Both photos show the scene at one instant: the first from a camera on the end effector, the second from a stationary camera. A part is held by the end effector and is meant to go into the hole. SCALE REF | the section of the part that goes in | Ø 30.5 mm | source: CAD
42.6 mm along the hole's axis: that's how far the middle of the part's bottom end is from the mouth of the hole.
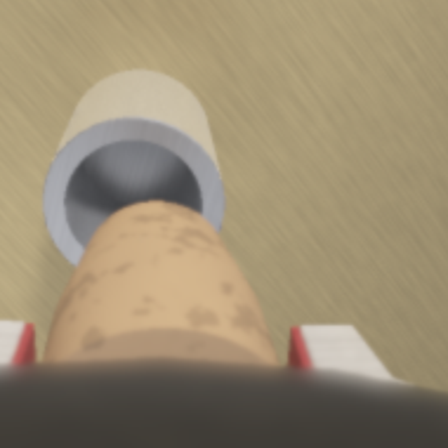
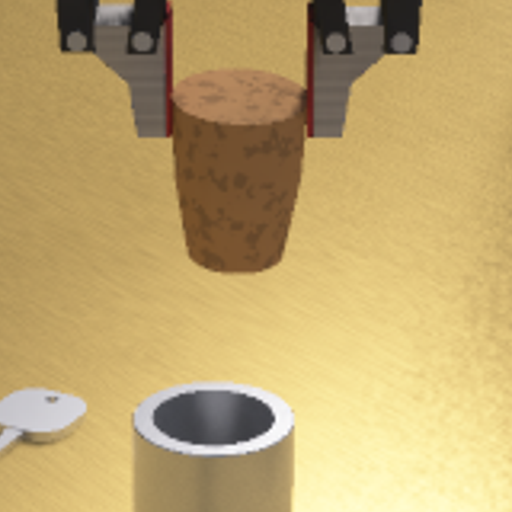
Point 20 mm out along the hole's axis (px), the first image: (129,243)
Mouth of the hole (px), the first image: (133,206)
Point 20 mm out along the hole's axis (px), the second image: (213,345)
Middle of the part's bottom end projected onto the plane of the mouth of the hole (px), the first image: (156,180)
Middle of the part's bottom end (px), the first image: (155,265)
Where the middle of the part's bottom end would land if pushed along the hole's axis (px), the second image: (234,406)
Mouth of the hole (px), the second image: (213,417)
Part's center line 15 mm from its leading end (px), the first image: (157,316)

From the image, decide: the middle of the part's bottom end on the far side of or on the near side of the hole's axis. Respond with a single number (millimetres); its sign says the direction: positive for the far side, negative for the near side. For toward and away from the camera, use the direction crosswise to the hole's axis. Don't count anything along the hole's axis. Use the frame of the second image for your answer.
+6.1

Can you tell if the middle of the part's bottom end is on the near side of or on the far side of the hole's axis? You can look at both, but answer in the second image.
Far side

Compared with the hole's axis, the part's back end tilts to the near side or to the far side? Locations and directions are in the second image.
Near side
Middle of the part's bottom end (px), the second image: (235,251)
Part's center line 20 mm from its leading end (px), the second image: (237,177)

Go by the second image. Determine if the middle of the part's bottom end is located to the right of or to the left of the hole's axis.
Right
